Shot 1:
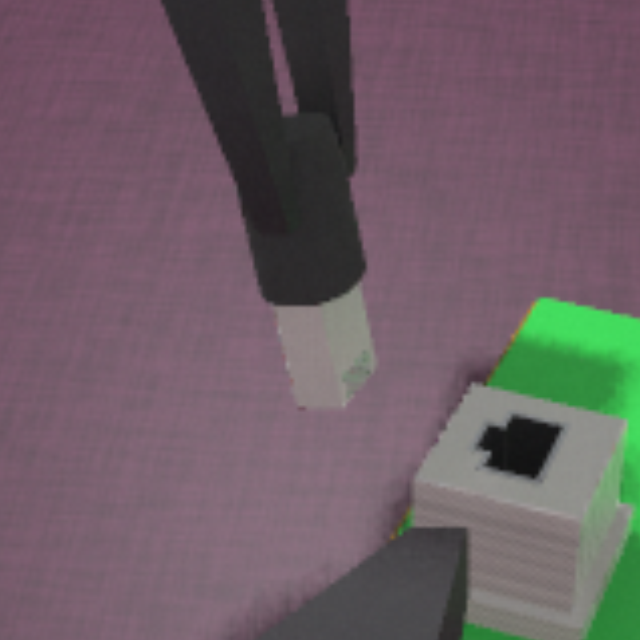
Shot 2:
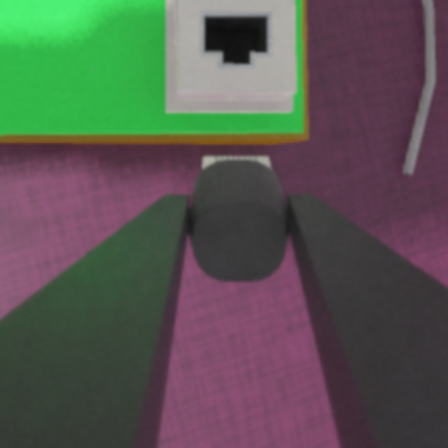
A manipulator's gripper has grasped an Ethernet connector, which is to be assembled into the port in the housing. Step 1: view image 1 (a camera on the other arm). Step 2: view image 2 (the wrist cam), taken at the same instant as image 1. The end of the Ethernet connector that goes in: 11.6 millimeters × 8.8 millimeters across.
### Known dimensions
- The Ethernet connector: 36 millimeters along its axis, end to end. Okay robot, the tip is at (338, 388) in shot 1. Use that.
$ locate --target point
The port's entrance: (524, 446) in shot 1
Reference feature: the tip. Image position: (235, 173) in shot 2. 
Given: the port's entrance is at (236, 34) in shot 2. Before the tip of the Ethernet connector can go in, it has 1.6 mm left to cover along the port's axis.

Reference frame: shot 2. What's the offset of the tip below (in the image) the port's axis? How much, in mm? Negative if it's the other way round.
26.1

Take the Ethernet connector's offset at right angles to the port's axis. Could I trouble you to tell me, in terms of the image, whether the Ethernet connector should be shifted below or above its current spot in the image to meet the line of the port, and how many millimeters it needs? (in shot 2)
Above, 26.1 mm

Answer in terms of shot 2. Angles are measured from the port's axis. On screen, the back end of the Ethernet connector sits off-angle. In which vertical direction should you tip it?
Up

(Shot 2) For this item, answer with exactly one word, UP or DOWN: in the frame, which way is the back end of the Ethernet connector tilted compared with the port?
DOWN
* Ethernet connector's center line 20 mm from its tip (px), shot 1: (307, 249)
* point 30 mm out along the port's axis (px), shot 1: (540, 245)
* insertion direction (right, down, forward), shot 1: [-0.08, 0.82, 0.57]
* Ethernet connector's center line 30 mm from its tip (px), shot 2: (238, 227)
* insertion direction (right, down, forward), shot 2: [-0.08, 0.07, 0.99]
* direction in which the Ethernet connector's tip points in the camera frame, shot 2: [0.00, -0.19, 0.98]
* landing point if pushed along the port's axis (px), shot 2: (235, 173)
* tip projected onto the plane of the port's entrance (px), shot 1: (338, 398)
